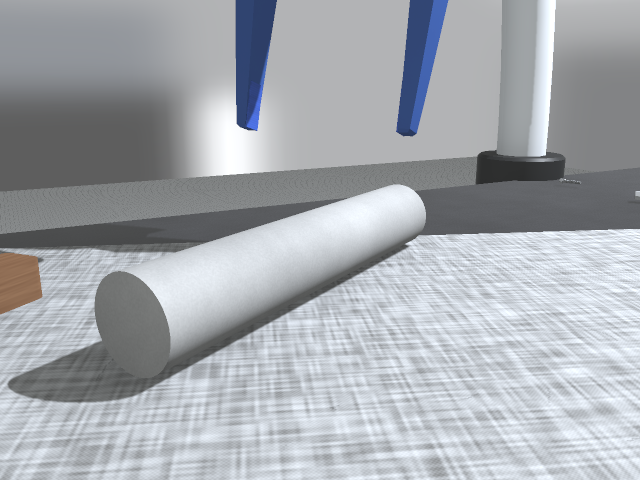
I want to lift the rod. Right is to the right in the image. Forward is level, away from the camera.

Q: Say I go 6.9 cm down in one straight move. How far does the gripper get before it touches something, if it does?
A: About 2.8 cm
